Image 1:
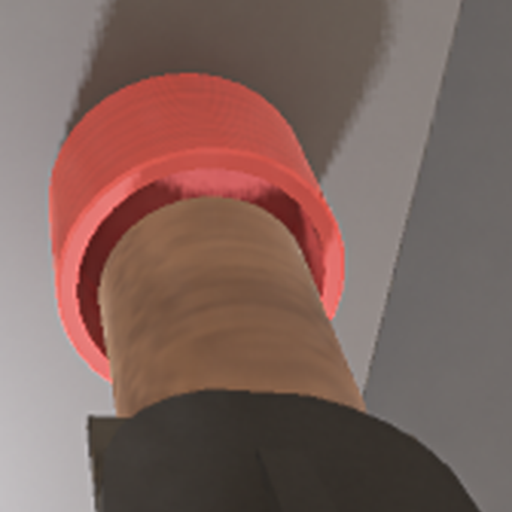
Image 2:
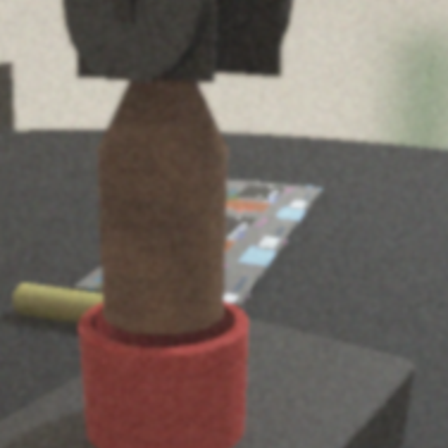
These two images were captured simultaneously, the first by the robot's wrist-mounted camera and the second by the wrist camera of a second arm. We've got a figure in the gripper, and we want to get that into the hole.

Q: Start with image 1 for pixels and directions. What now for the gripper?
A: It's lined up and straight, so guide it straight in.
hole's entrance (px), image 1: (200, 284)
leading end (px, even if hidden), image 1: (202, 289)
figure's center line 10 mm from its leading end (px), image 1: (216, 340)
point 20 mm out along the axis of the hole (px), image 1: (230, 392)
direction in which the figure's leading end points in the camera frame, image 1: [-0.01, -0.56, 0.83]
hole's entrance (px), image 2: (163, 318)
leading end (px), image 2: (163, 312)
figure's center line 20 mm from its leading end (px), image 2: (162, 195)
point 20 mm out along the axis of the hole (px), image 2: (162, 201)
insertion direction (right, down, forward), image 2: [-0.03, 0.87, 0.50]
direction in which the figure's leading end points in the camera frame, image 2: [-0.03, 0.87, 0.50]
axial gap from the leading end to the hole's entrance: 1.0 mm
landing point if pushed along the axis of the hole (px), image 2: (163, 318)
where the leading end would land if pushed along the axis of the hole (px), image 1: (200, 284)
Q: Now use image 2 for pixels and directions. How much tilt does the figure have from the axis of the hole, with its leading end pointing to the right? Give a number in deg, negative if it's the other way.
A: 0
